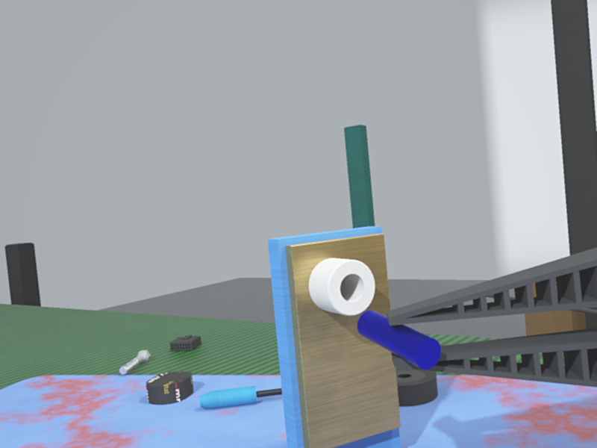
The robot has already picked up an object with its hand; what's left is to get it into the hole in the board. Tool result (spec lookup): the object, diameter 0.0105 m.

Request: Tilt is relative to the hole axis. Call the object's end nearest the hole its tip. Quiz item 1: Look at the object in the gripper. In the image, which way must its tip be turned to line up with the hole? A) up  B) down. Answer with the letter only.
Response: B

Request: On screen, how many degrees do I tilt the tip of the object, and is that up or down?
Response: 8°, down

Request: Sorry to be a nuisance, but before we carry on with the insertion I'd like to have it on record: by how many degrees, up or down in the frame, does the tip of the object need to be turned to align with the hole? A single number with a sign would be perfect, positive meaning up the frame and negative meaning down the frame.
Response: -8°

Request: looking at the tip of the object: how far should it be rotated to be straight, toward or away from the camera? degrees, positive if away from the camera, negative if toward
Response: +2°

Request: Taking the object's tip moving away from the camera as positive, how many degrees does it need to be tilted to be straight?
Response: 2°

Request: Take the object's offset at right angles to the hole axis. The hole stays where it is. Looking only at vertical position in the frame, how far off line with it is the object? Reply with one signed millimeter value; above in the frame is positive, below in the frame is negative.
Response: -12.3 mm

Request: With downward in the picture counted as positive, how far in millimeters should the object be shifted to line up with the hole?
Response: -12.3 mm
